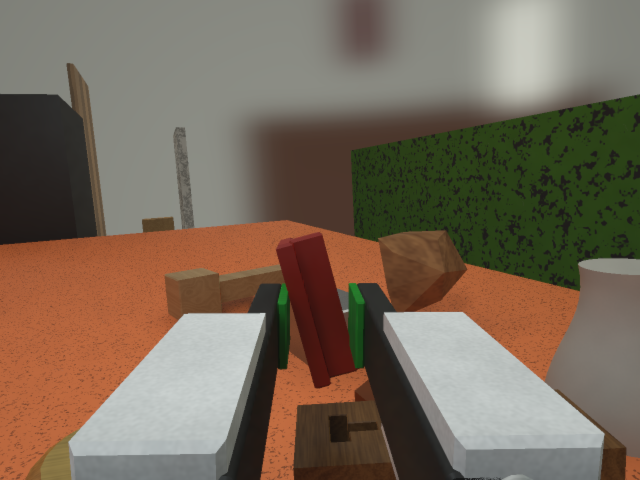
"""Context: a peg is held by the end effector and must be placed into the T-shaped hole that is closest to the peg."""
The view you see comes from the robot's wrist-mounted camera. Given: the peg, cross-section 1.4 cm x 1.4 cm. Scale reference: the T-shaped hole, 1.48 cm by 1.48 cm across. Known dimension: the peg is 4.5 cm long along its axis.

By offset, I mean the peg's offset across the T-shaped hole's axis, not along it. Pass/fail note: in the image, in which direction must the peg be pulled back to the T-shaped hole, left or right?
Right
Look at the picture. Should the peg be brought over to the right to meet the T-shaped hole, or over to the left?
right
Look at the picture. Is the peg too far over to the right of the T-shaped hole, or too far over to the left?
left
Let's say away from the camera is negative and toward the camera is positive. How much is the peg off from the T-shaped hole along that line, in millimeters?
-3.5 mm
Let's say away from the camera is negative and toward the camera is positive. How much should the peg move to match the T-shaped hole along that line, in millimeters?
+3.5 mm
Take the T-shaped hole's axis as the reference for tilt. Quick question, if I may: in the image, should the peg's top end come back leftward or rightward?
It should come back 12° rightward.
